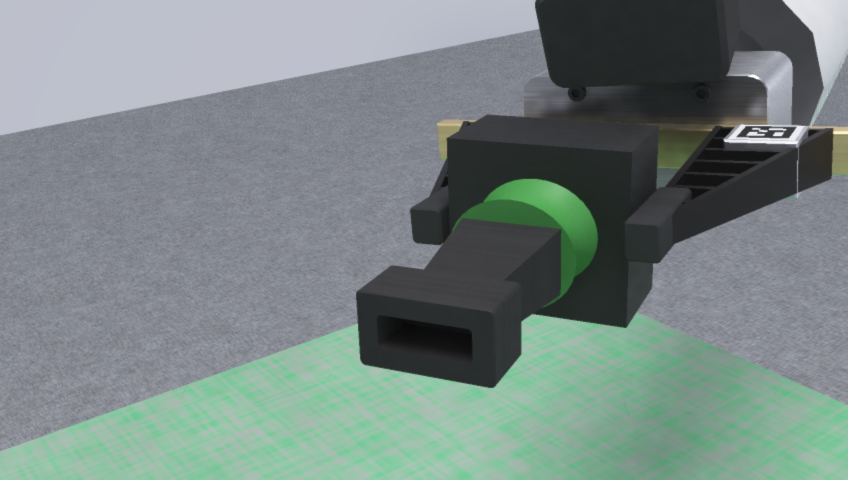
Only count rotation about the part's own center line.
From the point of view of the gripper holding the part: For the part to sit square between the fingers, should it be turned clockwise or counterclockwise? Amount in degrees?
3.3° clockwise
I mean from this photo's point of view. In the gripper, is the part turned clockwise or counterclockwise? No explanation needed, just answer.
clockwise
